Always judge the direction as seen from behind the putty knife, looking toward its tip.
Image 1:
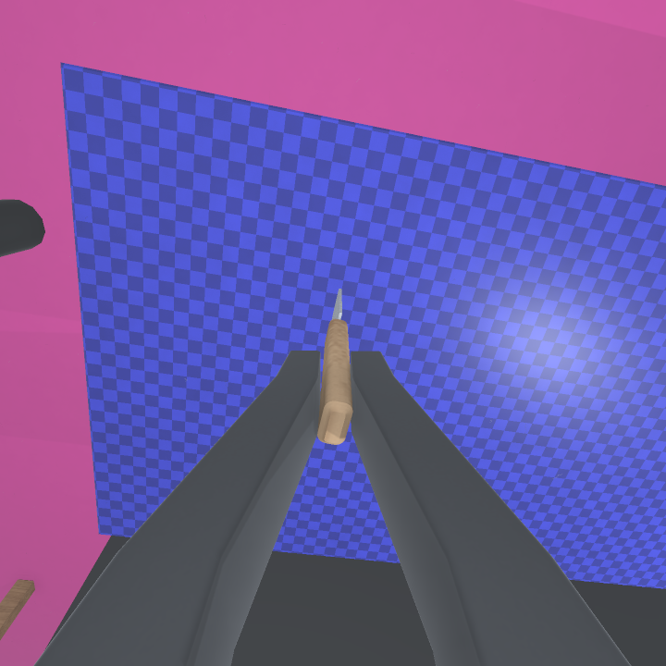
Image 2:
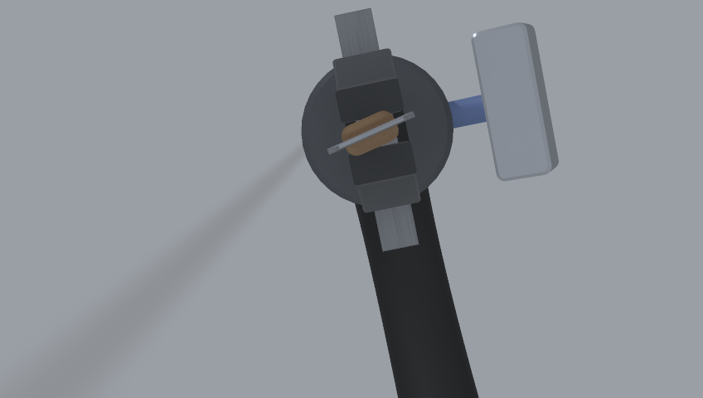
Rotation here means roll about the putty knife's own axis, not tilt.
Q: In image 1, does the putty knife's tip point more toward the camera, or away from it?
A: away

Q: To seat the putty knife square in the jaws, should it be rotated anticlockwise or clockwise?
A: anticlockwise

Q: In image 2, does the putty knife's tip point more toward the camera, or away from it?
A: toward

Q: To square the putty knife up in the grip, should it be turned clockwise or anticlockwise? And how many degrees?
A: 12.3 deg anticlockwise
